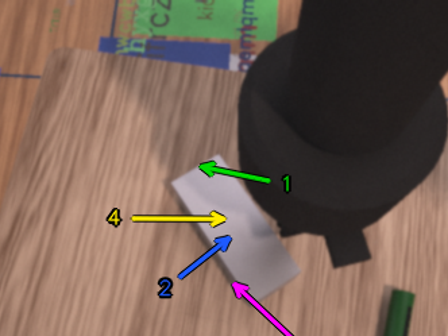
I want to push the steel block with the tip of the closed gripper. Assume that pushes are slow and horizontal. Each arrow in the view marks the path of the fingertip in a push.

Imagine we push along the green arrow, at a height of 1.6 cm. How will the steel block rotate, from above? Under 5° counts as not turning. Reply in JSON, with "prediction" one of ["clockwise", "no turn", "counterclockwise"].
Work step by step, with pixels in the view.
The push goes from [268, 180] to [201, 166].
In the view, it goes mostly left.
The center of mass is at [235, 232].
The push's line passes above the center of mass.
Pushing left, above the center of mass, turns it counterclockwise.
Answer: {"prediction": "counterclockwise"}
